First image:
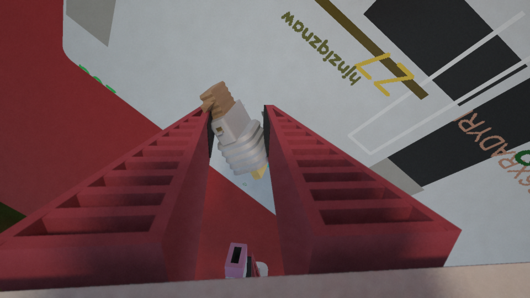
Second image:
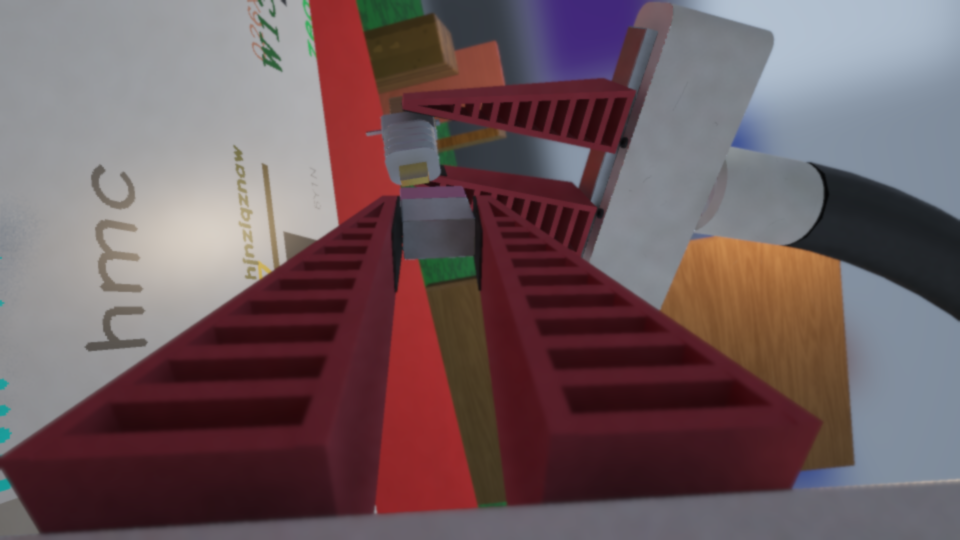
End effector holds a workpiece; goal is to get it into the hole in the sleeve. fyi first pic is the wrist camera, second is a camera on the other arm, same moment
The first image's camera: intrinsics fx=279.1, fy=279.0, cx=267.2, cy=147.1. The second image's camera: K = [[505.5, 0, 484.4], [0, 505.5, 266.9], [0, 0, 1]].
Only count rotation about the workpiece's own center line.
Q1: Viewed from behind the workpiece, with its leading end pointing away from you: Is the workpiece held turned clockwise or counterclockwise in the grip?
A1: Clockwise
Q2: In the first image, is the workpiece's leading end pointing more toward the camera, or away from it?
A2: Away
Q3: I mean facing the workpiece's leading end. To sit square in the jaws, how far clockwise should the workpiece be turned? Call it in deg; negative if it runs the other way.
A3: 22.7
